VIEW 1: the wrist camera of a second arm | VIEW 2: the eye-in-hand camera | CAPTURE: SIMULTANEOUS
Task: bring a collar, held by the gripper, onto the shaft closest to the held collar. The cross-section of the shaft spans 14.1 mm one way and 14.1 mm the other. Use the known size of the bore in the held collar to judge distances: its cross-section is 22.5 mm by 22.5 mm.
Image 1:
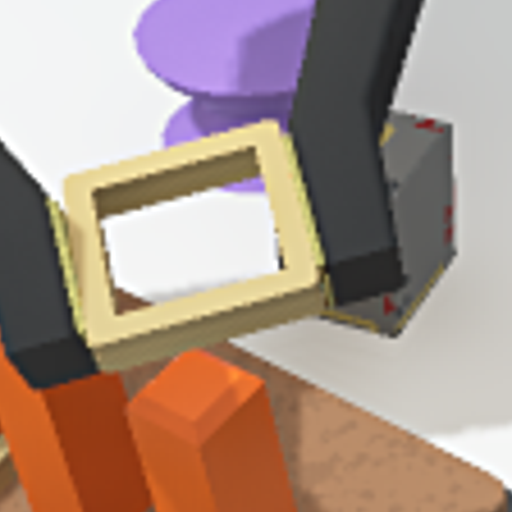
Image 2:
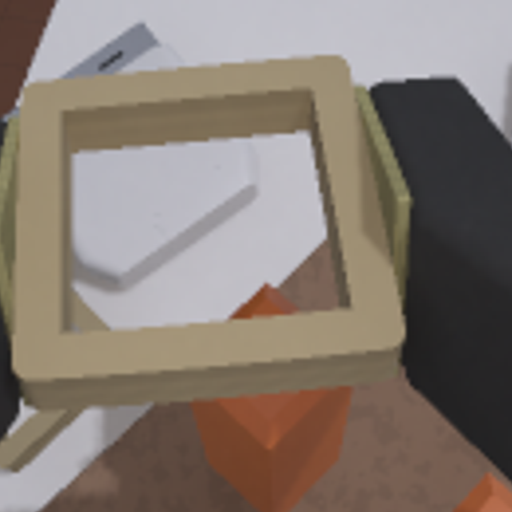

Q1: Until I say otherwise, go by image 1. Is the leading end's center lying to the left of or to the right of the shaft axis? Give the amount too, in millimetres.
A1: right, 5 mm

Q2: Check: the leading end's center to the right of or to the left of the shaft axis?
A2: right

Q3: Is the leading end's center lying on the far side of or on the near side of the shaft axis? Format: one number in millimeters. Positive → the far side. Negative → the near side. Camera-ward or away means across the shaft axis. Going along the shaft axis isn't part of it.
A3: -3

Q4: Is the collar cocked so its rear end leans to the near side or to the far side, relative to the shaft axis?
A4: near side

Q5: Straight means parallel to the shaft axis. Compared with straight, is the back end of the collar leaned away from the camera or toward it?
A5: Toward the camera

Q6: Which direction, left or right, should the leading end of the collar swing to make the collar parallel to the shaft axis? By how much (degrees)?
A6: left, 3°

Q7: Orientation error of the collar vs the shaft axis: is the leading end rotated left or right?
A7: right

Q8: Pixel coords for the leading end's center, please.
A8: [196, 258]

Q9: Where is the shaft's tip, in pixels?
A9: [191, 384]

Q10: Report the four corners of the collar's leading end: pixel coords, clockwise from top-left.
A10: [71, 207], [285, 148], [329, 313], [101, 377]

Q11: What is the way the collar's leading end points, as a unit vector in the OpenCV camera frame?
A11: [0.12, 0.67, 0.73]

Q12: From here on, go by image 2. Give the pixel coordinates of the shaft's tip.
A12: [268, 357]

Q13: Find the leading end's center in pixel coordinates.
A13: [199, 243]

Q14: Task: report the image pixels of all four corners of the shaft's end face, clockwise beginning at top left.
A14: [202, 359], [266, 297], [333, 355], [269, 420]

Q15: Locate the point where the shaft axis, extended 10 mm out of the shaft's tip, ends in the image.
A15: [266, 324]

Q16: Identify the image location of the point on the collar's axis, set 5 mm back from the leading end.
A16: [196, 211]

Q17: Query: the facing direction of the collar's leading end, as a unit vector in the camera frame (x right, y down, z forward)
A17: [0.08, 0.60, 0.79]

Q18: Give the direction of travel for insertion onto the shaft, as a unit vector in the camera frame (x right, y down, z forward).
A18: [0.12, 0.51, 0.85]

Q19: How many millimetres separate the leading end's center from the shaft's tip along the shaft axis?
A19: 25 mm

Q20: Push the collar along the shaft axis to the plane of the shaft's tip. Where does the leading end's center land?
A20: [218, 342]

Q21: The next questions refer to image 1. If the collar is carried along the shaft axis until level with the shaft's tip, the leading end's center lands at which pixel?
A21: [230, 387]

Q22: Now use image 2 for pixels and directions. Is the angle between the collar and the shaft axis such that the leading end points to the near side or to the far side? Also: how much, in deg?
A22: near side, 6°
